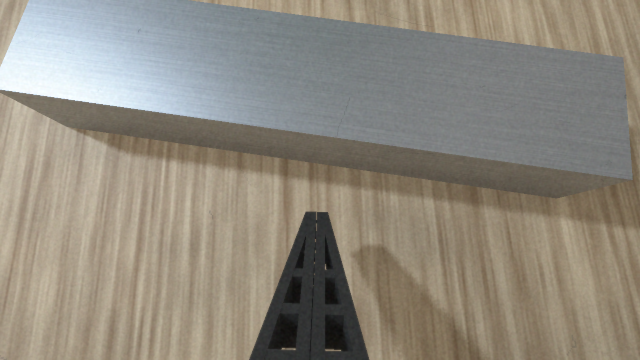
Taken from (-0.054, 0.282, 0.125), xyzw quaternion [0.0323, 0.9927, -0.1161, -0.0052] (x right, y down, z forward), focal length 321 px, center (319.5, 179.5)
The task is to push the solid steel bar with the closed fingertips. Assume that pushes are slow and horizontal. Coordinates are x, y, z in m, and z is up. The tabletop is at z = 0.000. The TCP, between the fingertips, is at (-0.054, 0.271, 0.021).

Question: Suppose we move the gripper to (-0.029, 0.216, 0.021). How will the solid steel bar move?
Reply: It slides, and turns clockwise by about 15° (seen from above).

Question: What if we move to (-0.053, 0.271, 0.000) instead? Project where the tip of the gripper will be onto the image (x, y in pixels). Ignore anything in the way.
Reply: (314, 227)

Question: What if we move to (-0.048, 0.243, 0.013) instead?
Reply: (295, 148)
